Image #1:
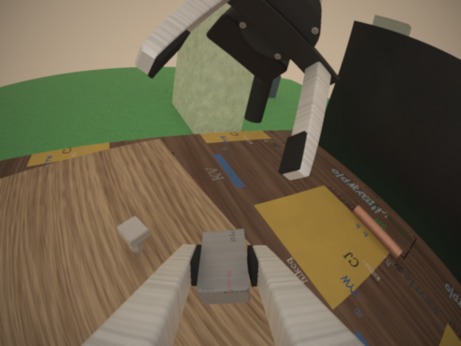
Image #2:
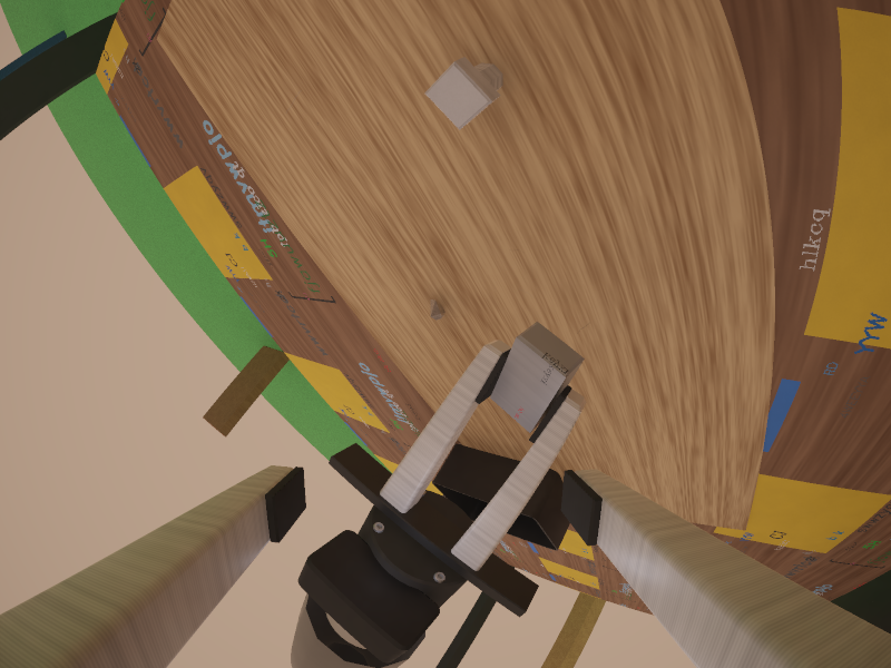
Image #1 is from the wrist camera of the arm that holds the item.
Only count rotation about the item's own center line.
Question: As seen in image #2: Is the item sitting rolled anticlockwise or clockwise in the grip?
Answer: clockwise

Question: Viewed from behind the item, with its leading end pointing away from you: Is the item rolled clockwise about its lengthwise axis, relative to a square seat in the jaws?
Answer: no

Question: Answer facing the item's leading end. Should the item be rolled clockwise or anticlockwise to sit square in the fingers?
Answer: anticlockwise

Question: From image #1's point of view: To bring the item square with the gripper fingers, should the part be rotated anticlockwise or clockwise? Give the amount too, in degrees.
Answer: 7° clockwise
